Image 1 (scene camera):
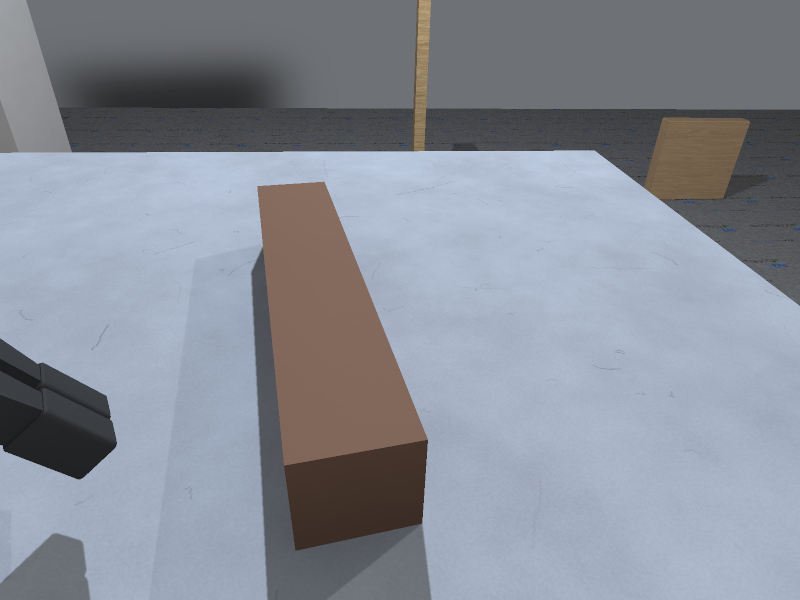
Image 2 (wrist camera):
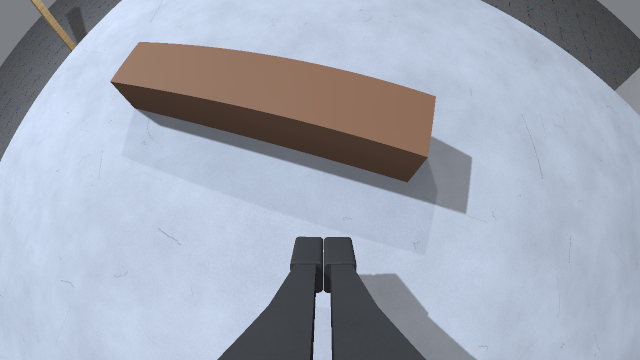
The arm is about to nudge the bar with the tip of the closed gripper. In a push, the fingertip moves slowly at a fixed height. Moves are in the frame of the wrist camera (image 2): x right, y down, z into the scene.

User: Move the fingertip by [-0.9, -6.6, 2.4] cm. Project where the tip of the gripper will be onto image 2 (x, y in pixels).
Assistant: [303, 99]

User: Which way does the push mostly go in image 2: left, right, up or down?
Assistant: up

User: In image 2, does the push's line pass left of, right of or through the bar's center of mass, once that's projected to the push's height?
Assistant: Right of it

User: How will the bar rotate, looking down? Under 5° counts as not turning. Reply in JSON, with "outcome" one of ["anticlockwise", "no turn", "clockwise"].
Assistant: {"outcome": "anticlockwise"}

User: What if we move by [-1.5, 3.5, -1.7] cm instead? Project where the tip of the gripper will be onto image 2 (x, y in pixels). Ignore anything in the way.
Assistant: [283, 351]

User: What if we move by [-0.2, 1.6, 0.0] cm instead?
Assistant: [319, 288]

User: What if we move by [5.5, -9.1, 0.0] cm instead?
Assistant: [444, 38]
